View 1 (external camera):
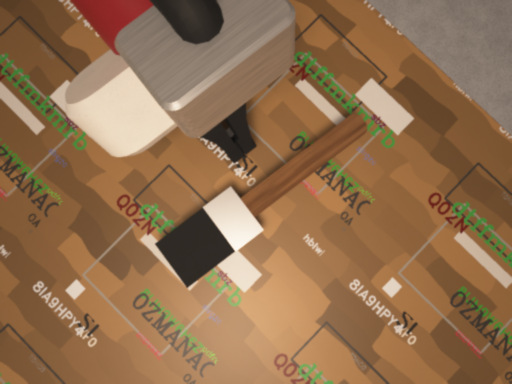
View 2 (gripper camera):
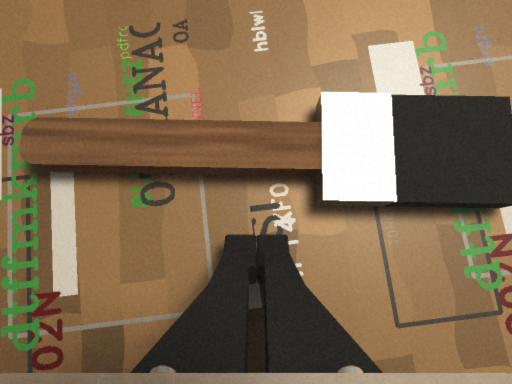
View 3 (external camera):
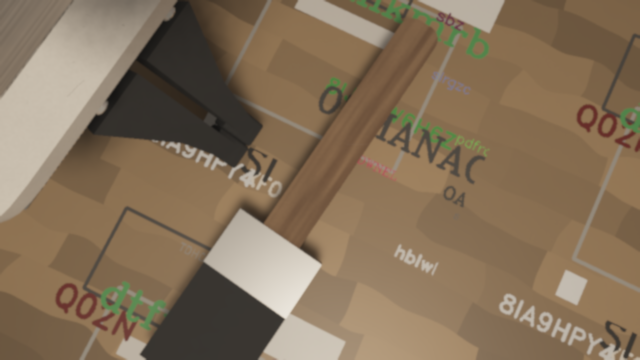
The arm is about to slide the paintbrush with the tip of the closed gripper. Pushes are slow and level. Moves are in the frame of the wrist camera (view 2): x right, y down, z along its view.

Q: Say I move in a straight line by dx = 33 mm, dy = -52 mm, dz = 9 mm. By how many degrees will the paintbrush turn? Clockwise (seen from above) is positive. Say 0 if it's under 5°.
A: 0
